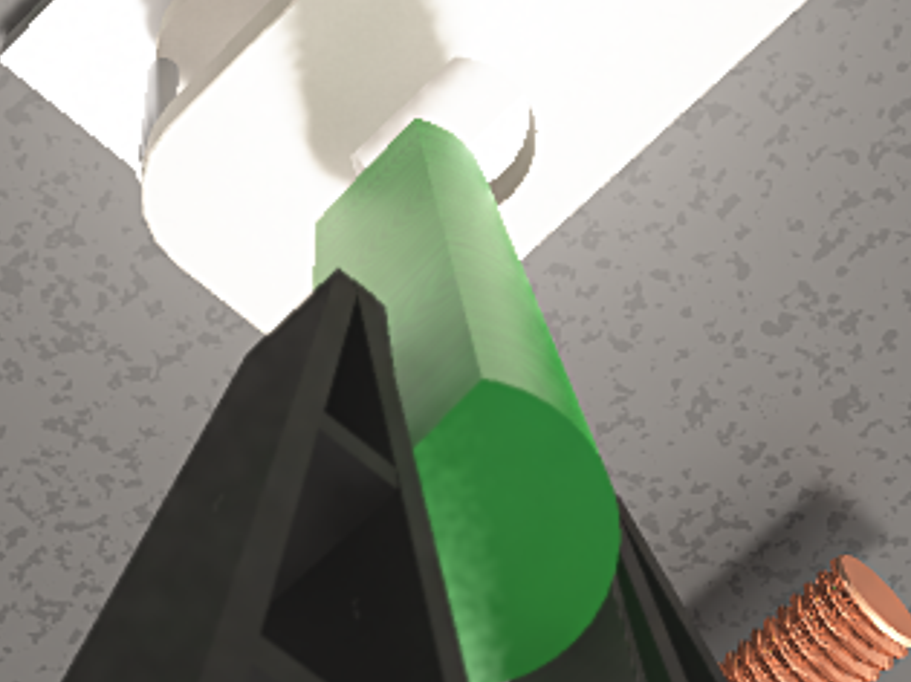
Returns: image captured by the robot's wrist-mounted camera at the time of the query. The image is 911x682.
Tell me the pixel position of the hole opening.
[443, 141]
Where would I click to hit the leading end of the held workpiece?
[401, 204]
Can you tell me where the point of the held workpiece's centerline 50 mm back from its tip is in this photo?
[418, 305]
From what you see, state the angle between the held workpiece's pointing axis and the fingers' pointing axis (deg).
16°
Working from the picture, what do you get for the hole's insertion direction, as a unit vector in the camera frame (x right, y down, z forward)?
[-0.02, -0.37, 0.93]
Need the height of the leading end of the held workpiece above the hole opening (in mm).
13 mm
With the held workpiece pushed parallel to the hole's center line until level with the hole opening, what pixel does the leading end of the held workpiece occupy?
[393, 157]
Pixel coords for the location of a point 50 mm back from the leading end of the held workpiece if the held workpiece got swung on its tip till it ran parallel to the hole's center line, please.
[438, 428]
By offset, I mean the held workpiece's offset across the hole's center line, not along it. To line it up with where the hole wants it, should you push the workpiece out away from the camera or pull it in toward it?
Pull in
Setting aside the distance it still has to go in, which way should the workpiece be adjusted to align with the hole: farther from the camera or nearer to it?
Nearer
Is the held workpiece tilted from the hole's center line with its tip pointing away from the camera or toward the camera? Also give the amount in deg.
away, 16°
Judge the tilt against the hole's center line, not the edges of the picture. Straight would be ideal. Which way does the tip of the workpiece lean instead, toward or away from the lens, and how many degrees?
Away from the lens, 16°
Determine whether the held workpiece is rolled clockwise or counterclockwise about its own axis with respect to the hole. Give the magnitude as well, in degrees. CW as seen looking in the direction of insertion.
0°
